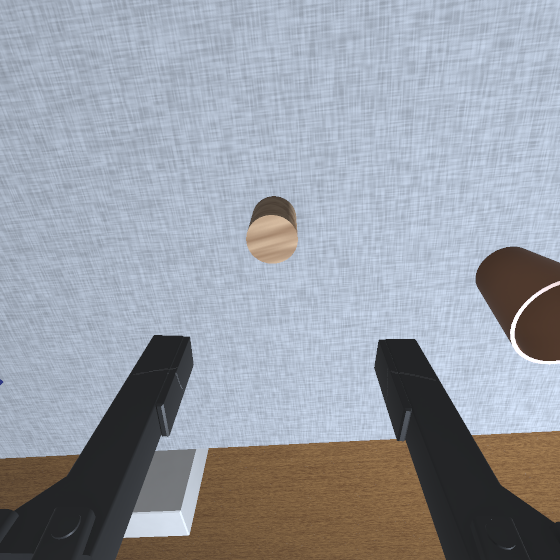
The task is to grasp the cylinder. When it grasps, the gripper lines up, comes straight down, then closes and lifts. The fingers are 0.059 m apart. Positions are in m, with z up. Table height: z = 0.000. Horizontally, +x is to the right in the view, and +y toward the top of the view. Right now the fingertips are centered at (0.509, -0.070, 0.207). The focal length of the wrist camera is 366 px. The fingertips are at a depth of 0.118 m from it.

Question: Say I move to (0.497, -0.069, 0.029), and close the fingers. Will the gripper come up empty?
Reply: Yes.

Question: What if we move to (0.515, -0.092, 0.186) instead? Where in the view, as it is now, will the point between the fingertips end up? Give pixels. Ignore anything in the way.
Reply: (299, 362)

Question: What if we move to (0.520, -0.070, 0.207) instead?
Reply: (320, 352)

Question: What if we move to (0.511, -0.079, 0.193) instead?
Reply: (291, 347)

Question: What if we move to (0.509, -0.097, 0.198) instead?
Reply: (283, 392)
